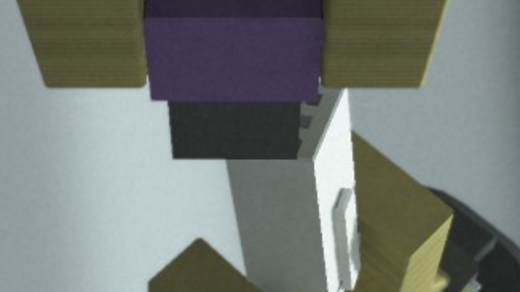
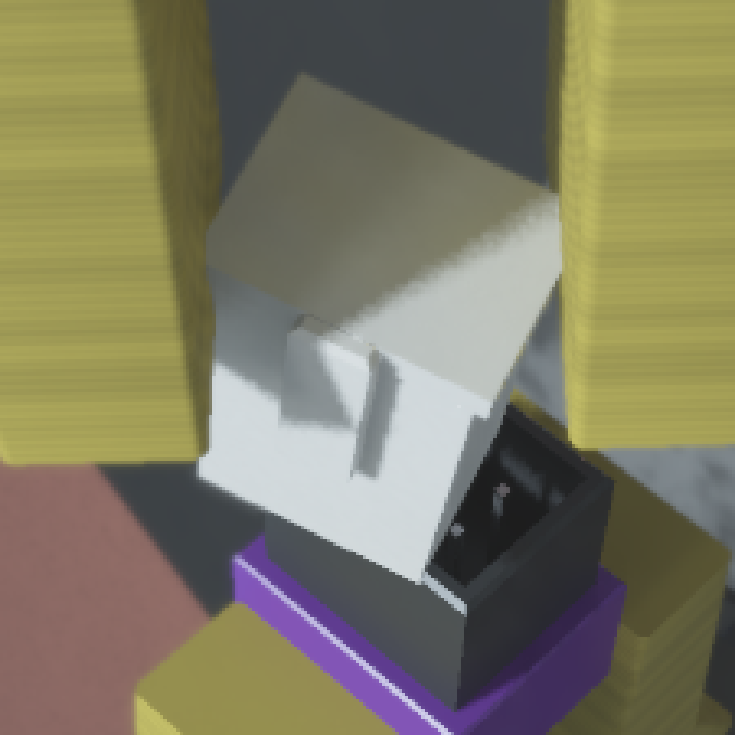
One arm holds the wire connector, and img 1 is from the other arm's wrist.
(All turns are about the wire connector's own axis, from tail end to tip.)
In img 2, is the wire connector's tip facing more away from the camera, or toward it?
Away
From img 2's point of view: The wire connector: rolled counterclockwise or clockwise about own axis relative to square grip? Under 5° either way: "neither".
Clockwise
